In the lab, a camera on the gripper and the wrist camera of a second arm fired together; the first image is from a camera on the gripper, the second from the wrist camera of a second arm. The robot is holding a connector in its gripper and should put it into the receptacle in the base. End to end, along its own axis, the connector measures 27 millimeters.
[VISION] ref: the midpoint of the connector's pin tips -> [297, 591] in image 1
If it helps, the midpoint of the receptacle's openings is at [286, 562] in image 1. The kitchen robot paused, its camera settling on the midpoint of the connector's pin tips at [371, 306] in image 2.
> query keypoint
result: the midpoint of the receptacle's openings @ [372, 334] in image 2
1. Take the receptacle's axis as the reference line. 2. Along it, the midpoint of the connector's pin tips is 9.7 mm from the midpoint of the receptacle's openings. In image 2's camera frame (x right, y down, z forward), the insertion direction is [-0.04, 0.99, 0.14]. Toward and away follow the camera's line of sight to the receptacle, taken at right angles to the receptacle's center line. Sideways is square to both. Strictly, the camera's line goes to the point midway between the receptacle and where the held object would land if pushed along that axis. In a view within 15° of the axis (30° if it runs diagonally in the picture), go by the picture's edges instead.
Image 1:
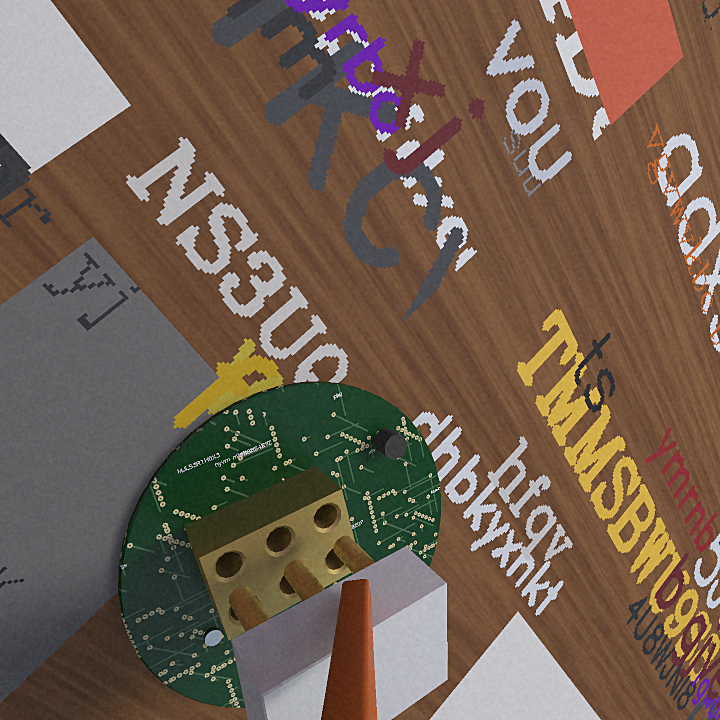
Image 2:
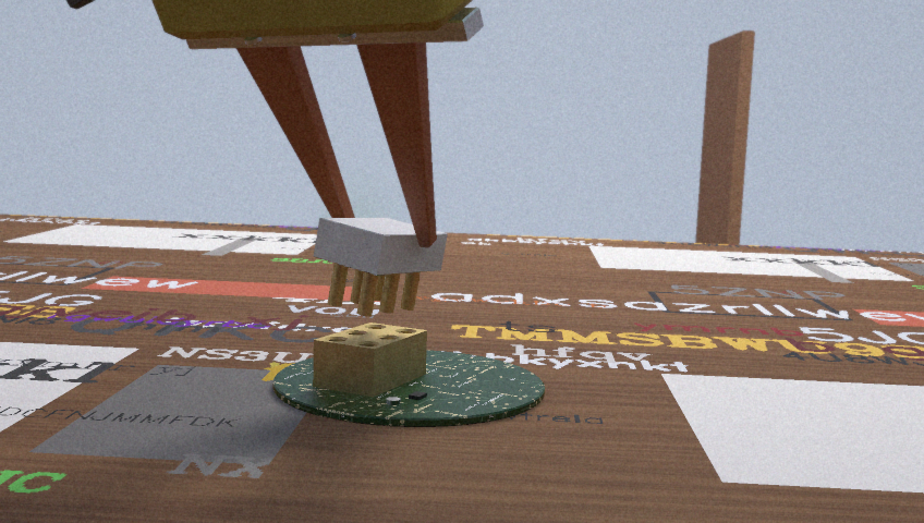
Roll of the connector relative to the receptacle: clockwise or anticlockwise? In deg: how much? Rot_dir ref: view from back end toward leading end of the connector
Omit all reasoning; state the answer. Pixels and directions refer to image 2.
Clockwise, 5°
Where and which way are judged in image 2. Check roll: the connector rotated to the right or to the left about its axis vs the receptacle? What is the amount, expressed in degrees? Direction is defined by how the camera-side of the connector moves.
Left, 5°
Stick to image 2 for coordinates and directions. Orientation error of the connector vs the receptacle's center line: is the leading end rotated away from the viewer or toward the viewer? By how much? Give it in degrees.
Away, 1°
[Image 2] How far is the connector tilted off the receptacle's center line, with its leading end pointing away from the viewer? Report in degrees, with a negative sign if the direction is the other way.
+1
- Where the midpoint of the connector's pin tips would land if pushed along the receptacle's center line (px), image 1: [280, 568]
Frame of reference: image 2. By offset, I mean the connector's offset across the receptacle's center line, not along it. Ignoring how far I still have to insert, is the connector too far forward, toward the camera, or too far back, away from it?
It's too far forward.
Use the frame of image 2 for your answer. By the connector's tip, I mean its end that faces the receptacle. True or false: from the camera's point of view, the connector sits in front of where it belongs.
True
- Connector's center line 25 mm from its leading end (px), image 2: [384, 232]
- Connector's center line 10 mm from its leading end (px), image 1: [320, 622]
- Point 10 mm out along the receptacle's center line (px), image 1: [303, 586]
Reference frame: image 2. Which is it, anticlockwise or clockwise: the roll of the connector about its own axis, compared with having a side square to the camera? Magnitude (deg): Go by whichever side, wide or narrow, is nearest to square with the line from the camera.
Clockwise, 34°
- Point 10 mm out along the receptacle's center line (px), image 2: [372, 305]
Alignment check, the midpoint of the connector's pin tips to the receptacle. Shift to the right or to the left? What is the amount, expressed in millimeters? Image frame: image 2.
Right, 0.4 mm
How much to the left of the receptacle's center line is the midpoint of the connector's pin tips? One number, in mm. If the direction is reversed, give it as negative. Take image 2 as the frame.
+0.4
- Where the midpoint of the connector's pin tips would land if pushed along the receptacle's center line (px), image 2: [370, 335]
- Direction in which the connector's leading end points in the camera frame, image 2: [-0.18, 0.97, 0.15]
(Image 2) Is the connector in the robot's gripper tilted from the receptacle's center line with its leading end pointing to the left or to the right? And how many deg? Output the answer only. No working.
Left, 8°
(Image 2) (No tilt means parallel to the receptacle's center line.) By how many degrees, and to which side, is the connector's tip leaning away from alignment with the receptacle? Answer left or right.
8 degrees, left
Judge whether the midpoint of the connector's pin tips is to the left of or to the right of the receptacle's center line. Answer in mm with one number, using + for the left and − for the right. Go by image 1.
+1.7
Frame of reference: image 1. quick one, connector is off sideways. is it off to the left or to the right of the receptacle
to the left
